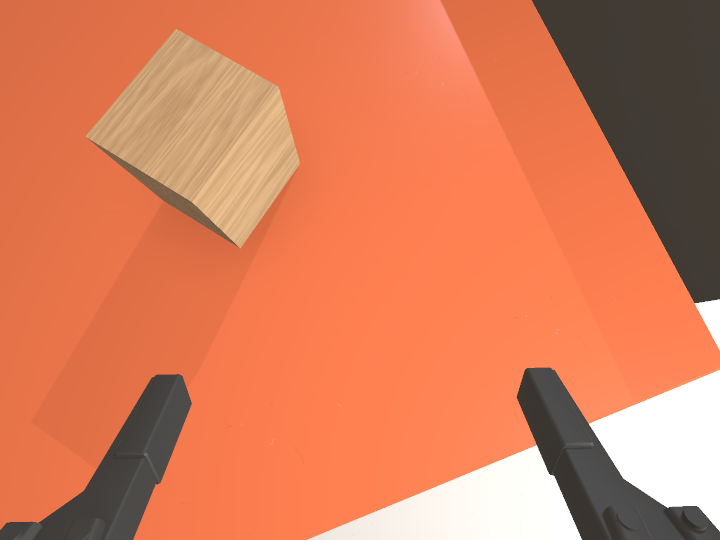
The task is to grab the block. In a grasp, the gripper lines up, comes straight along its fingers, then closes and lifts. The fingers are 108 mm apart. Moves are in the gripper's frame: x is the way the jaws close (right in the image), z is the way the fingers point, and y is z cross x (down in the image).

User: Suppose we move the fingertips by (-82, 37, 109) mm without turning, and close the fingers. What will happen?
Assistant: The fingers miss it, and close on air.

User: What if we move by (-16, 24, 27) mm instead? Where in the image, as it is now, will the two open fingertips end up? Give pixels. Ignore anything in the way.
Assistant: (183, 377) and (446, 372)

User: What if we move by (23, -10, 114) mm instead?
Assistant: (295, 210) and (492, 208)

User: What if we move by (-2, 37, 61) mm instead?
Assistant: (242, 344) and (458, 340)

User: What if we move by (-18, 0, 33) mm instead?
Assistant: (169, 323) and (444, 318)
